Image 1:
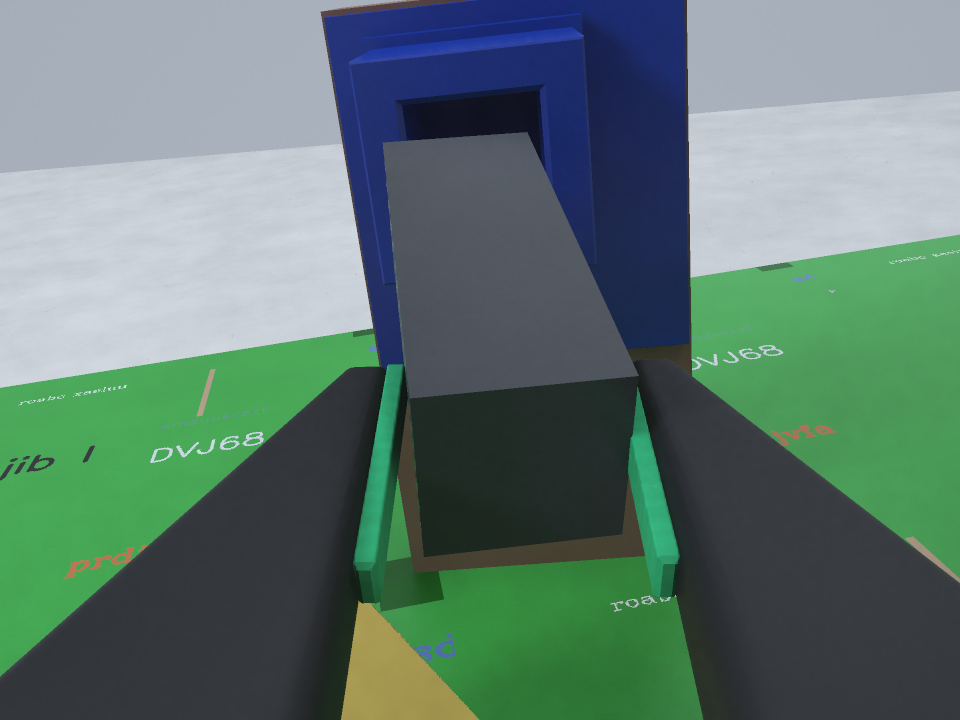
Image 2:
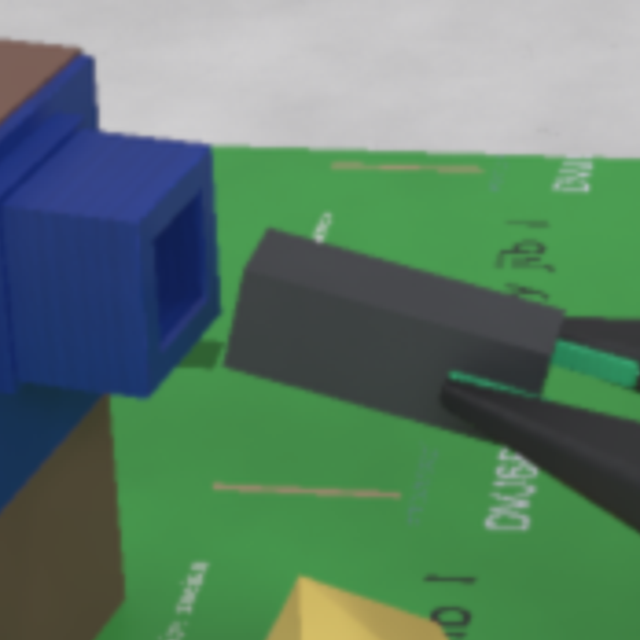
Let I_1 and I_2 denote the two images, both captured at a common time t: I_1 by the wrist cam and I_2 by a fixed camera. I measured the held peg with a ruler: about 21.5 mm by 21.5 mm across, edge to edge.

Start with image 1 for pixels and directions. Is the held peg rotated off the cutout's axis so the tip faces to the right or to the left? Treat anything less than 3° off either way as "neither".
left
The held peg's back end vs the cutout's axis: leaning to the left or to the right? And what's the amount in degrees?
right, 9°
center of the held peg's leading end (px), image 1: [458, 203]
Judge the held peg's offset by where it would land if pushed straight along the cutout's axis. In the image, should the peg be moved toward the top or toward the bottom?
Top
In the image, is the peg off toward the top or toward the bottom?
Bottom
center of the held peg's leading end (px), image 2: [245, 296]
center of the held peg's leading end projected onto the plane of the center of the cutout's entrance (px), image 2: [176, 287]
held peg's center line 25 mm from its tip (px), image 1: [478, 286]
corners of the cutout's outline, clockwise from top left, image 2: [200, 194], [206, 296], [162, 347], [155, 242]
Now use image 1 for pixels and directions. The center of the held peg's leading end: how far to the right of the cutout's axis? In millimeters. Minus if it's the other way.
-2.6
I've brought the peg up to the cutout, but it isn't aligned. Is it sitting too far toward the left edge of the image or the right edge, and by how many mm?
The left edge, 2.6 mm
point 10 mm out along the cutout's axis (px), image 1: [475, 180]
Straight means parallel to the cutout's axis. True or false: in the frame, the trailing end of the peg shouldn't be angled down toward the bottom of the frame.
True
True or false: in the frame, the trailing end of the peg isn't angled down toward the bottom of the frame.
False
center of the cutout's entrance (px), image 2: [181, 270]
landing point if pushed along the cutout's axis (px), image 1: [462, 183]
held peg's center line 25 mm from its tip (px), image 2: [368, 330]
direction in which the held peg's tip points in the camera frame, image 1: [-0.13, -0.58, 0.80]
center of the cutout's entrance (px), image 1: [477, 168]
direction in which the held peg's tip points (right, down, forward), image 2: [-0.96, -0.27, 0.08]
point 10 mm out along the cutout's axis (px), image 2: [228, 276]
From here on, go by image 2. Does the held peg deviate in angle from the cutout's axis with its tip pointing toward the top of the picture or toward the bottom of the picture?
up
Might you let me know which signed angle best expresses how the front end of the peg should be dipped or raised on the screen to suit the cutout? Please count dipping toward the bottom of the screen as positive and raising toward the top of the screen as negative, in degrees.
+8°
